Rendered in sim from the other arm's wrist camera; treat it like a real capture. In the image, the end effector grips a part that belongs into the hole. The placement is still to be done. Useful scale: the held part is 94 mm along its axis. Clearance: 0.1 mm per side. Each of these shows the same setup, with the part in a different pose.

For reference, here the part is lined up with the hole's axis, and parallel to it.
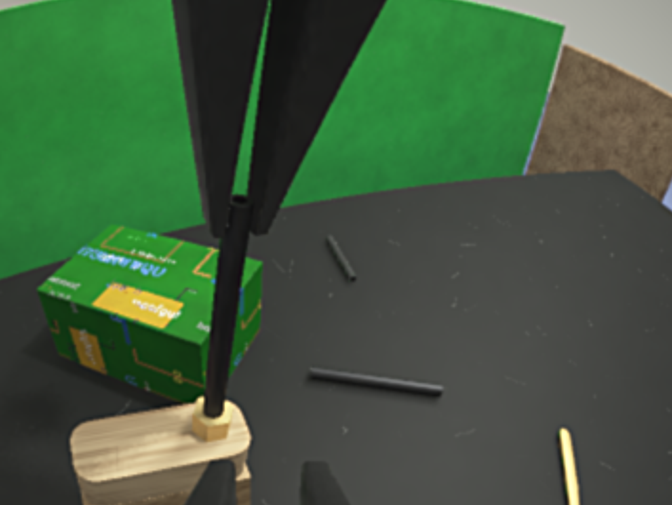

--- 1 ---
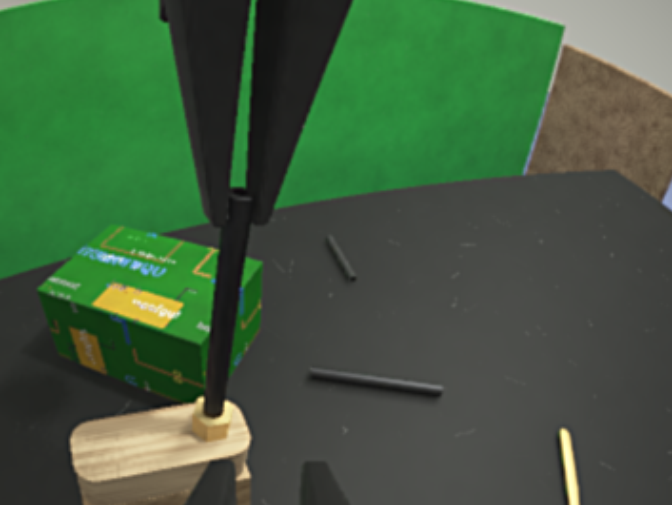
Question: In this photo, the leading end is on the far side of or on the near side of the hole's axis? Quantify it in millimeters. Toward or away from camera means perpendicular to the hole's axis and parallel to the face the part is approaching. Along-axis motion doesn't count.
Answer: 0.0 mm
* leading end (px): [213, 406]
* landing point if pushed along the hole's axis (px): [213, 410]

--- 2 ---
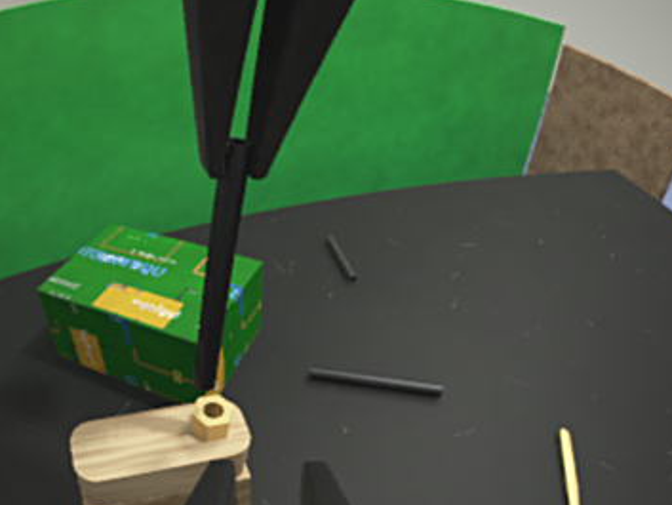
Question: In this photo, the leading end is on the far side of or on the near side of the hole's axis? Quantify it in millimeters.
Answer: 1.0 mm to the near side
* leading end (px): [204, 383]
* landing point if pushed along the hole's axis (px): [202, 411]
